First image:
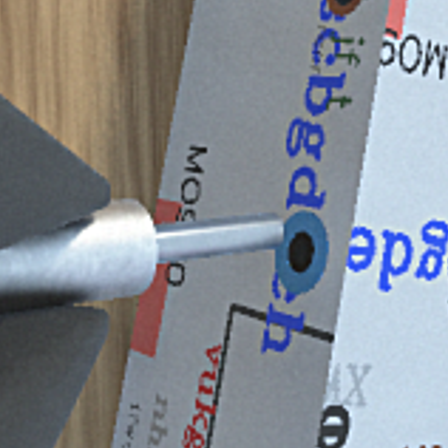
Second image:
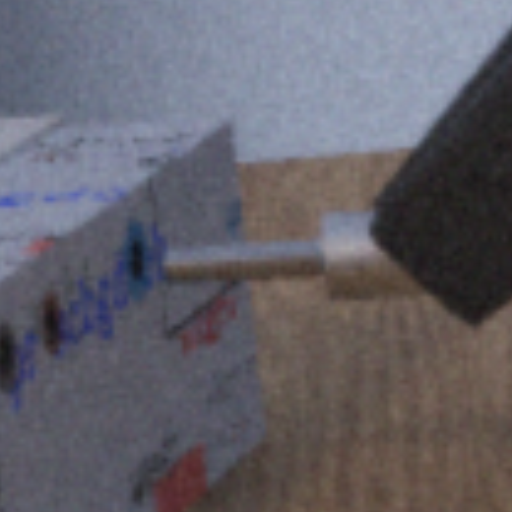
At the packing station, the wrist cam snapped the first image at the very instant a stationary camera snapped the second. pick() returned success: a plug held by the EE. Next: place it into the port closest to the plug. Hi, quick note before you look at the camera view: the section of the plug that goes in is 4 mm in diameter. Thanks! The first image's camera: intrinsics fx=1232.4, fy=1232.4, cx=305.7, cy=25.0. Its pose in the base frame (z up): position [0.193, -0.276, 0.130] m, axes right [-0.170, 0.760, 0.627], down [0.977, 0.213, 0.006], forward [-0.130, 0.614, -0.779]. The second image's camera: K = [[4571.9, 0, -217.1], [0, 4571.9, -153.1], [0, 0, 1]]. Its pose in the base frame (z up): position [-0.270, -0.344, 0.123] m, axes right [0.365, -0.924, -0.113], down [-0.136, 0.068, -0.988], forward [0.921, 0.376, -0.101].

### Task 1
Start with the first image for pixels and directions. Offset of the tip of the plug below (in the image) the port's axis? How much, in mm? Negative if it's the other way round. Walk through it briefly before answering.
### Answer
Tip at (277, 230), port at (301, 252)
Gap along the axis ≈ 3.4 mm
Pushed straight in, it lands at (301, 233)
Its miss has a component of 18.4 px up in the image
Scale that way ≈ 9.19 px/mm
Offset = 18.4 / 9.19 = 2.0 mm
Final answer: -2.0

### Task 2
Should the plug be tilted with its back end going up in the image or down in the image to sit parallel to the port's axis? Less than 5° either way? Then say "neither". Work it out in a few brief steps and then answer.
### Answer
Tip at (277, 230)
30 mm back along its center line: (20, 259)
If it were straight, that would be at (30, 194)
The difference has a component of 65.9 px down in the image
At about 10.83 px/mm, that's 65.9 / 10.83 = 6.1 mm
Its back end leans asin(6.1 / 30) = 12° that way, so its tip points up in the image
Final answer: Up
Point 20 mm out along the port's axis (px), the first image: (148, 232)
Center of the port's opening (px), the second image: (136, 260)
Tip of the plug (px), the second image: (161, 267)
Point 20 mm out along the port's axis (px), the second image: (312, 253)
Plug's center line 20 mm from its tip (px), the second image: (345, 256)
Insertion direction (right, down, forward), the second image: [-0.92, 0.07, 0.38]
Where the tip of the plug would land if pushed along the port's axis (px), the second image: (131, 268)
